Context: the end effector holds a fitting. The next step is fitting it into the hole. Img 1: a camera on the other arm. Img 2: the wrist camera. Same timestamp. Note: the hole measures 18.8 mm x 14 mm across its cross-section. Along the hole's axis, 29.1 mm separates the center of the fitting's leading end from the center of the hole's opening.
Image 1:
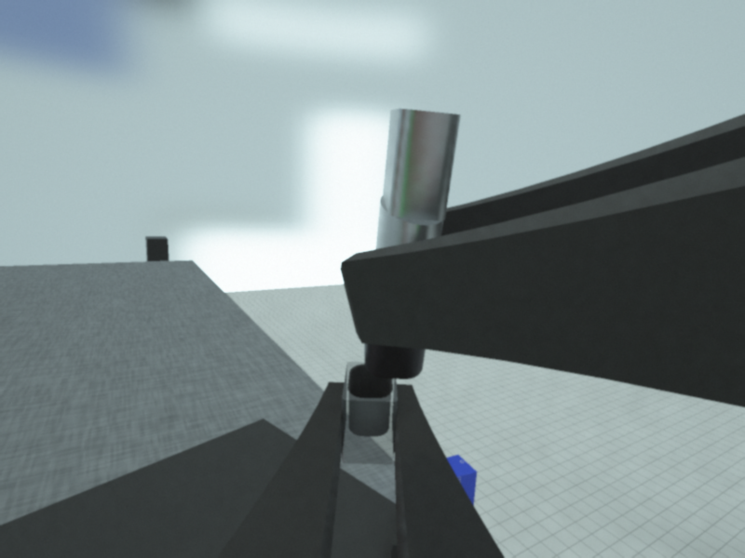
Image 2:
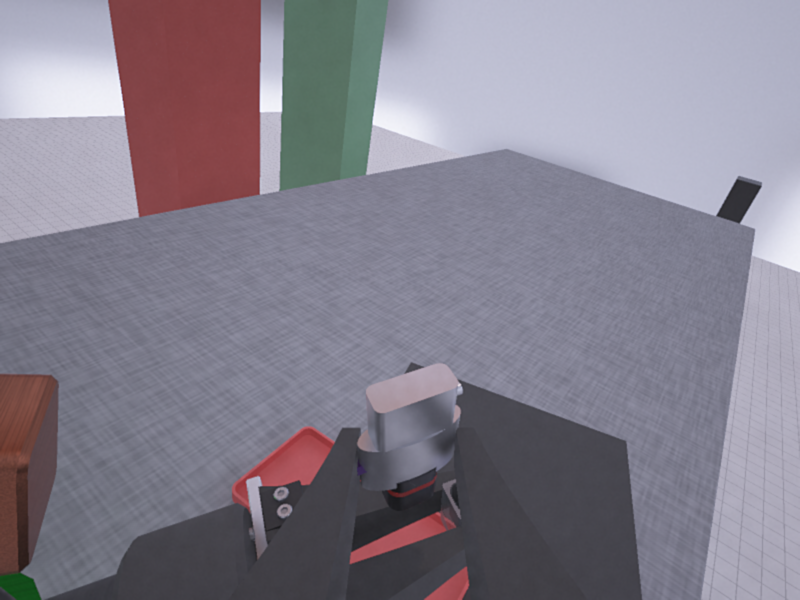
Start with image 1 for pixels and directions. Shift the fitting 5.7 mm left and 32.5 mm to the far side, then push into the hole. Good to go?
No. Swing the fitting's rear end 3 degrees left, pivoting on its leading end. Twist it 3 degrees clockwise, as seen from its rear end. Then make that move, and push it straight in.
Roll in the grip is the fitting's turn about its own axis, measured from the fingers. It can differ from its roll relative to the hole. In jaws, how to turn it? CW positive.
+25°
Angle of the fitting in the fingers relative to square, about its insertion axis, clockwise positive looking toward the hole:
-25°
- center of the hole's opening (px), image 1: (370, 380)
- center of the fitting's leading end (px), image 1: (391, 358)
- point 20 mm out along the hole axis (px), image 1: (372, 327)
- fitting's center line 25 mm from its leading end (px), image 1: (403, 260)
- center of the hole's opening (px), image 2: (474, 492)
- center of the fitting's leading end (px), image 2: (408, 489)
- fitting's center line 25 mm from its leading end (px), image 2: (409, 449)
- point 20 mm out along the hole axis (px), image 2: (478, 464)
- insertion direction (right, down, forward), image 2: [0.00, 0.82, 0.58]
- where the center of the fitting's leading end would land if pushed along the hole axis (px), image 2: (408, 531)
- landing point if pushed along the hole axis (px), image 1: (386, 451)
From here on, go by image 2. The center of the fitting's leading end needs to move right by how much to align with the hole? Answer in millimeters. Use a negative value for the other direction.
25.7
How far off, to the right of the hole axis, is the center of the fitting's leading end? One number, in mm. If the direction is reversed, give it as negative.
-25.7
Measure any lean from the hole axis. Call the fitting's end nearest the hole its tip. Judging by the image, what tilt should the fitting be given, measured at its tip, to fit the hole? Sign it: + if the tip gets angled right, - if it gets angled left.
2°
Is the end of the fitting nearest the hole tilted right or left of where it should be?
left
